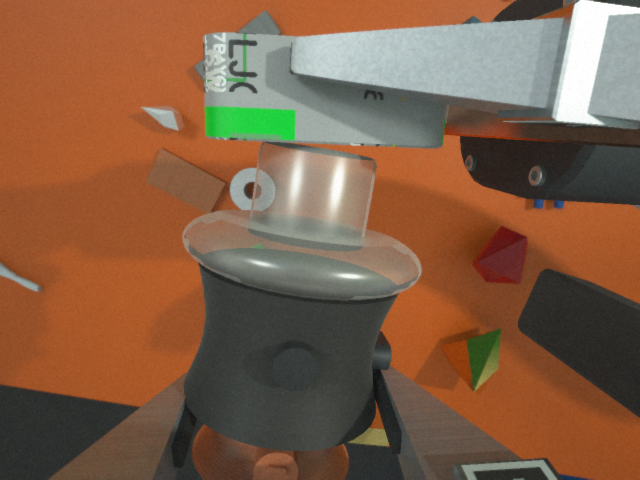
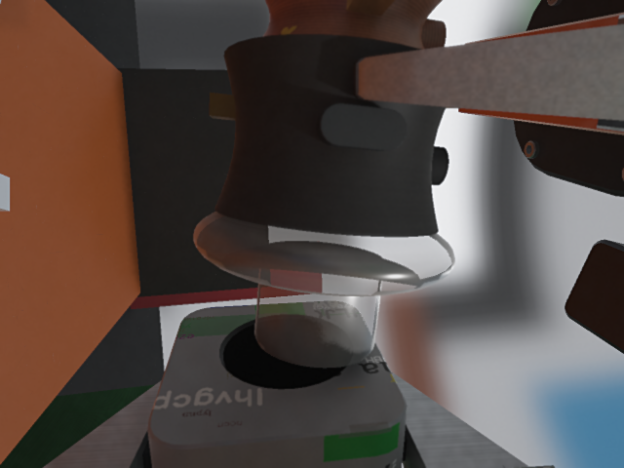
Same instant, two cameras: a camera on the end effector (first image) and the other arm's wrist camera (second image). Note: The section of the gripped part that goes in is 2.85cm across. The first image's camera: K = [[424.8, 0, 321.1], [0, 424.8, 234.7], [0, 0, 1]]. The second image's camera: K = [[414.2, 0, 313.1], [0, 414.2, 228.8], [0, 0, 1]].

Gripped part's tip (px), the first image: [319, 151]
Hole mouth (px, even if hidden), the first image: [310, 139]
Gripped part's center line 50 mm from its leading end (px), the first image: [288, 346]
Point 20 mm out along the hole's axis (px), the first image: [307, 217]
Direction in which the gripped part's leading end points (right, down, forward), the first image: [0.16, -0.98, -0.14]
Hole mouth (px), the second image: [286, 346]
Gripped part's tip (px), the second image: [314, 340]
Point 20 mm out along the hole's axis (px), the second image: [286, 269]
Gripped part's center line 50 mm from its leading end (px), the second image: [335, 126]
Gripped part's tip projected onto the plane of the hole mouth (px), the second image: [313, 348]
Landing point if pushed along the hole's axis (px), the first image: [319, 141]
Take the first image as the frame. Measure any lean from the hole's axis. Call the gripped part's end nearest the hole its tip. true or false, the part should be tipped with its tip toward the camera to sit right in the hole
true
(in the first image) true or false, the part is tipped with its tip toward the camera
false
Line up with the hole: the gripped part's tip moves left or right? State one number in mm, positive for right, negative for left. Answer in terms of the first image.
-2
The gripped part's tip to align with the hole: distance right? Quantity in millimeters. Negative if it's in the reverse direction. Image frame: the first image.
-2
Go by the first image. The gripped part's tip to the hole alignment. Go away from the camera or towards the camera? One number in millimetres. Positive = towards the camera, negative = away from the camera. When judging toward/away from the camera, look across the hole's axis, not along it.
-6
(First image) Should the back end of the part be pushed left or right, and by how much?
Right, 7°
